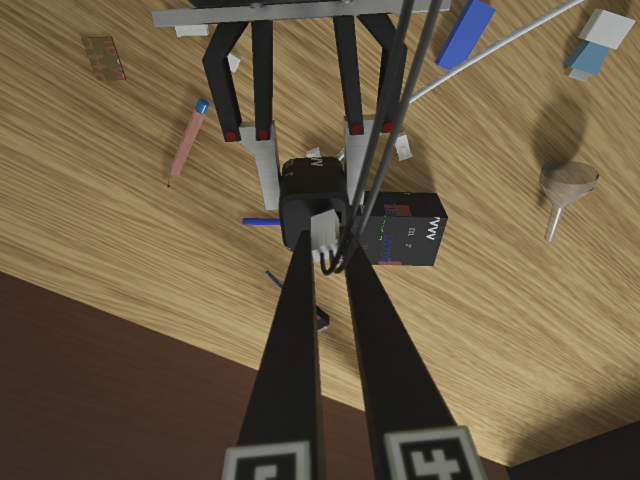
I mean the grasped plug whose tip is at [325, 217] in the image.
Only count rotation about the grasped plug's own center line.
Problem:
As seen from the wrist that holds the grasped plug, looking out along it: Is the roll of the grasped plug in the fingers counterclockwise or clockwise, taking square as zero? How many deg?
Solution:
counterclockwise, 19 deg

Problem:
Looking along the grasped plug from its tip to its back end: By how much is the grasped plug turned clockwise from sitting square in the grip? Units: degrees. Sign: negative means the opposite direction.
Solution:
+19

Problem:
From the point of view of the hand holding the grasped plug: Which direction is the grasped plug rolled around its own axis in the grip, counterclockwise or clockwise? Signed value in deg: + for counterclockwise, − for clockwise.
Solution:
+19

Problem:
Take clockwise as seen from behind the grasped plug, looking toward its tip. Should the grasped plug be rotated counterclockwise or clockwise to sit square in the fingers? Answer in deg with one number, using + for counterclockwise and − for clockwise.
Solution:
-19
